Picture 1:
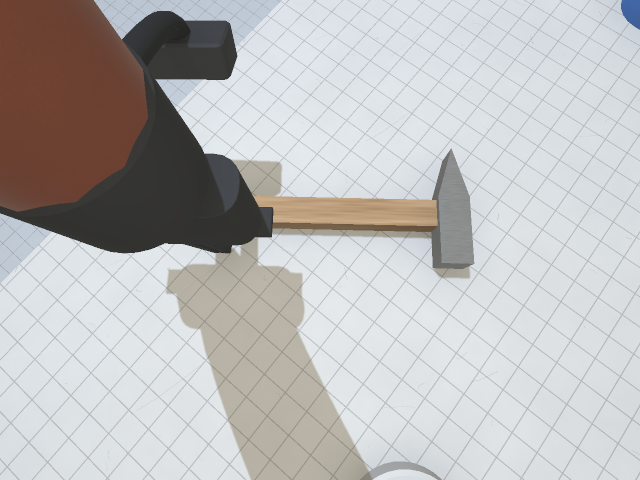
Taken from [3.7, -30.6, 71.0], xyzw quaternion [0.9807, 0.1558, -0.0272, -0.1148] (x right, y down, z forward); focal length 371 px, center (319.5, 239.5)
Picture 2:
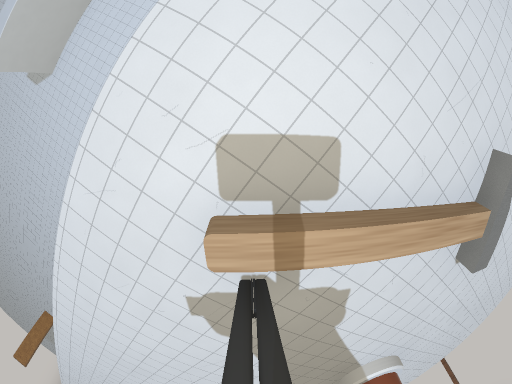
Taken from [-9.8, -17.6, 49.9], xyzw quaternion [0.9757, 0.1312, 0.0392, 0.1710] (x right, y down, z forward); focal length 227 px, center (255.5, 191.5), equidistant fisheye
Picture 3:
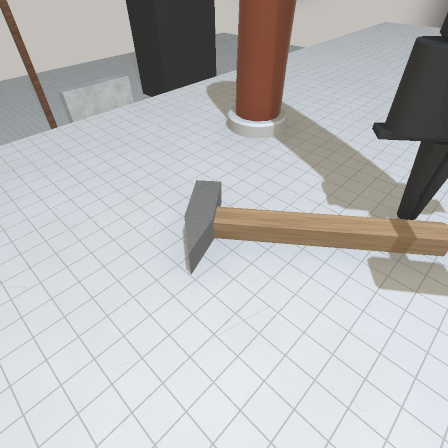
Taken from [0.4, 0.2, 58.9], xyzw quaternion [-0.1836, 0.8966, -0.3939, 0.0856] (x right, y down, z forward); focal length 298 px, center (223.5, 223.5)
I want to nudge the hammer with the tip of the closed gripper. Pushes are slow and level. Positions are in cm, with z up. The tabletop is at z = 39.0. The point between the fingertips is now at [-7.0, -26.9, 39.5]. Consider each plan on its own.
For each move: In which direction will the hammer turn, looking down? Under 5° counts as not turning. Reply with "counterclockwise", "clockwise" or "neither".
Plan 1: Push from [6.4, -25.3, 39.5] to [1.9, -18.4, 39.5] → clockwise
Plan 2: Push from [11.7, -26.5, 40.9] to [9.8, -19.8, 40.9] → neither
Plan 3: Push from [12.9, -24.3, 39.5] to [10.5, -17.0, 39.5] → counterclockwise
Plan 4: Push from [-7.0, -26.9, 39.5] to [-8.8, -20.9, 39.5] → clockwise
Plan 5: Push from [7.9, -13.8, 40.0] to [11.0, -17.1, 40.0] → clockwise
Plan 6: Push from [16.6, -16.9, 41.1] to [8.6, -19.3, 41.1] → neither
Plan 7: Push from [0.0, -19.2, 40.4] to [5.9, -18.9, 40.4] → counterclockwise
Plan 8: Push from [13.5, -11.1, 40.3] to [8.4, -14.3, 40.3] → counterclockwise
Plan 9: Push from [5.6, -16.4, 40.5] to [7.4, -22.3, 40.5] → counterclockwise
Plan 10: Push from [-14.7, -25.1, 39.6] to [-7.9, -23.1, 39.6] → neither
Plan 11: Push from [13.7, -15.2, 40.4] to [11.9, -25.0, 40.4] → clockwise
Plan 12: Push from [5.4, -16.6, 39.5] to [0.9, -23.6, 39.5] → counterclockwise
